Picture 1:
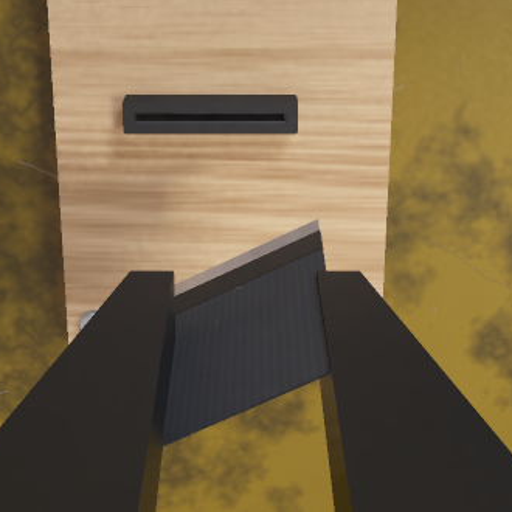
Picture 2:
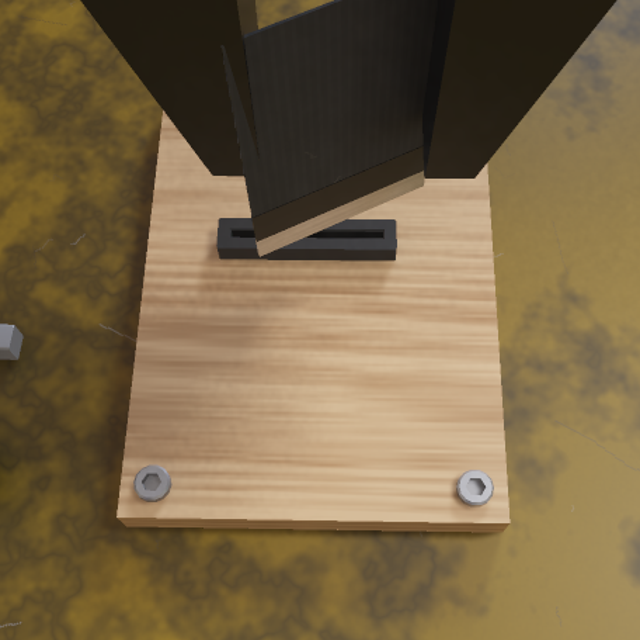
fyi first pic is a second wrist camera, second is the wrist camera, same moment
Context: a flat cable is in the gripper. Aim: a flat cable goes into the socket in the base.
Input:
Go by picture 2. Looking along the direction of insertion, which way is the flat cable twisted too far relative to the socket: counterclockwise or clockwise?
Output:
counterclockwise

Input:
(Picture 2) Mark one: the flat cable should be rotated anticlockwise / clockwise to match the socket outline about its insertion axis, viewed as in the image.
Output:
clockwise

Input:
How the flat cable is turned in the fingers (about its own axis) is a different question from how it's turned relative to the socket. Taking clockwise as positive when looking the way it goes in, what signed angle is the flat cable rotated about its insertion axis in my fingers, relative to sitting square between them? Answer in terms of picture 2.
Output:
-27.2°

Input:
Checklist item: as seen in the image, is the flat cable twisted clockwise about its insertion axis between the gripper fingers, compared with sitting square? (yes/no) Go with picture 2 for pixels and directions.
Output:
No

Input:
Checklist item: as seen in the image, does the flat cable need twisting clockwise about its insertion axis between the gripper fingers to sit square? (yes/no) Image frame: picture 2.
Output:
Yes

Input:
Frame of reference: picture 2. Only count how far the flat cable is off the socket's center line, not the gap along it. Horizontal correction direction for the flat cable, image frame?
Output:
left

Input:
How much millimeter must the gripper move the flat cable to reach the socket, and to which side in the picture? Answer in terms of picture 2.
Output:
6 mm to the left

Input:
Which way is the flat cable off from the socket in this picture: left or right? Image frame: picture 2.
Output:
right

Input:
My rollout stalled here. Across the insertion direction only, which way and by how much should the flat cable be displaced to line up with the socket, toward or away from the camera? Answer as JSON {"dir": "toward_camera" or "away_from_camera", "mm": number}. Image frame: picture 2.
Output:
{"dir": "away_from_camera", "mm": 14}

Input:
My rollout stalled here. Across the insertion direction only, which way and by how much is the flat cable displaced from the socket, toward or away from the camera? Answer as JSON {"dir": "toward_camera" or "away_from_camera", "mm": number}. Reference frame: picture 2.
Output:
{"dir": "toward_camera", "mm": 14}

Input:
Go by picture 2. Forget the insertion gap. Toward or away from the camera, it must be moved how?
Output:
Away from the camera
